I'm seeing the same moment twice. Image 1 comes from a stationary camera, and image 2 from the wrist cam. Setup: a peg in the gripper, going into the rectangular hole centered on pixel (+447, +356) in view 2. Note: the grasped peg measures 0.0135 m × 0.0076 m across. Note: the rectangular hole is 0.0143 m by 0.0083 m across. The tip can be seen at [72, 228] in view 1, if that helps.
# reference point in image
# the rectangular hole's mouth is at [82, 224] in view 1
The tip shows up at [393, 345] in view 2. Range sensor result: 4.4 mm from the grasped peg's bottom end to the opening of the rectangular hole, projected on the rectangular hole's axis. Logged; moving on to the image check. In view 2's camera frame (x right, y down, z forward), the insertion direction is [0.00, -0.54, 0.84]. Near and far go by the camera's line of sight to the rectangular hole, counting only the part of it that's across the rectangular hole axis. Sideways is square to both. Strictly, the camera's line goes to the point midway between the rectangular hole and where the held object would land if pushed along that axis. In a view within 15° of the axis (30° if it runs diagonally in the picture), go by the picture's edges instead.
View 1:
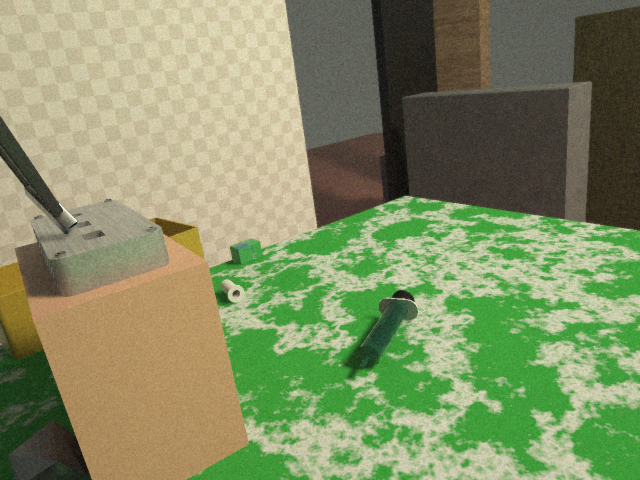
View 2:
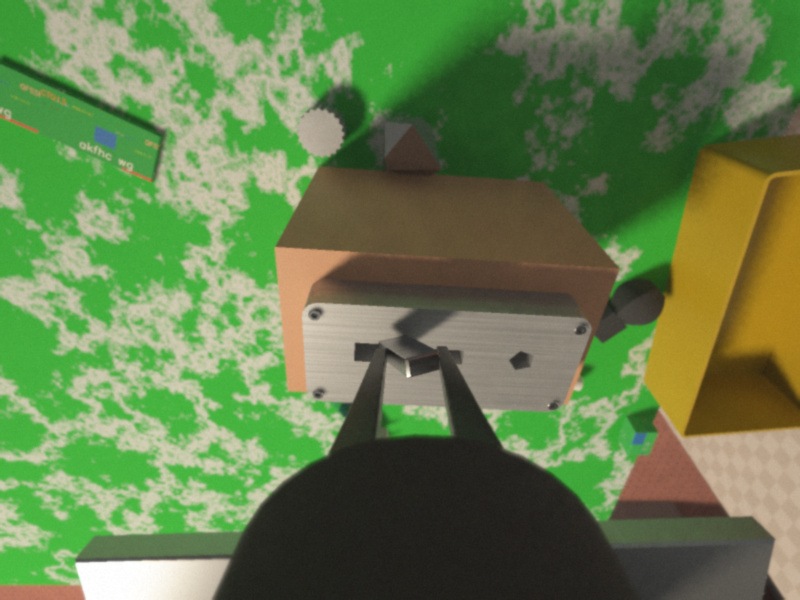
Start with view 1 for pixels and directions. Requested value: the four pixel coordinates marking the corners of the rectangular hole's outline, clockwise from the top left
[73, 224], [87, 220], [92, 224], [77, 228]
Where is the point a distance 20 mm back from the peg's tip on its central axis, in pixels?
[45, 201]
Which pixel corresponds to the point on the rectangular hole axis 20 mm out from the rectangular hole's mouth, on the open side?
[73, 192]
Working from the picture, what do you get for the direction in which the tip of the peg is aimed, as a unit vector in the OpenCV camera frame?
[0.64, 0.74, 0.21]
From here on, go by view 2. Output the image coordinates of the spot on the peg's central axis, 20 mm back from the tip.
[411, 357]
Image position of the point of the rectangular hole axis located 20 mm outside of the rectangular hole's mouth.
[452, 388]
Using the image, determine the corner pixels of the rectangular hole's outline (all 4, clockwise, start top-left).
[432, 348], [464, 350], [461, 364], [430, 363]
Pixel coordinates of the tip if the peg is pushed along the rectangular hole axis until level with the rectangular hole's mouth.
[393, 339]
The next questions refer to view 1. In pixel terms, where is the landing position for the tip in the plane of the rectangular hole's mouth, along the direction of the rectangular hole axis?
[74, 236]
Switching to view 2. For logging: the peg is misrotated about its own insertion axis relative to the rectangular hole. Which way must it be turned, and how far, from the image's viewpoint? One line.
clockwise 7 degrees
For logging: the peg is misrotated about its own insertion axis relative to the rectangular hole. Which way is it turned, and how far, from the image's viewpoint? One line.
counterclockwise 7 degrees
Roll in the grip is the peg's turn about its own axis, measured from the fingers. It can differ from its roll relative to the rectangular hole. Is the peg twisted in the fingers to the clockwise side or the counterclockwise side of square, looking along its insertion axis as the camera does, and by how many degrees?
the counterclockwise side, 5 degrees
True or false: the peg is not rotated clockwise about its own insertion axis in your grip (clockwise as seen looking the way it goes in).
True
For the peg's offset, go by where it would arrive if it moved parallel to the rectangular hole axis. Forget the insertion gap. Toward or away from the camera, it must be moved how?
Away from the camera
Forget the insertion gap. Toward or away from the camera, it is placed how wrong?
Too much toward the camera
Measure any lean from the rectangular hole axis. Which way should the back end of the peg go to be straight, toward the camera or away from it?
Away from the camera, by 23°.
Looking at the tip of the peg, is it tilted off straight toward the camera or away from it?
Away
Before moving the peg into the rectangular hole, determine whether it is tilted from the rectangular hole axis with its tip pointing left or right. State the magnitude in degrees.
23 deg left
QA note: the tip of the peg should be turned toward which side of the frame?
Right
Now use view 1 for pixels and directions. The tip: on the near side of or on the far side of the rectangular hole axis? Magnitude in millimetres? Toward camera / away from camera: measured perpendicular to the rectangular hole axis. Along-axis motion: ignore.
25.5 mm to the near side
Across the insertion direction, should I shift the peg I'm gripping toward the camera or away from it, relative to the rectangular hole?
I should shift it away from the camera.
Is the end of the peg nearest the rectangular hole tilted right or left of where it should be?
right
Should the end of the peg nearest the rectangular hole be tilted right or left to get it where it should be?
left
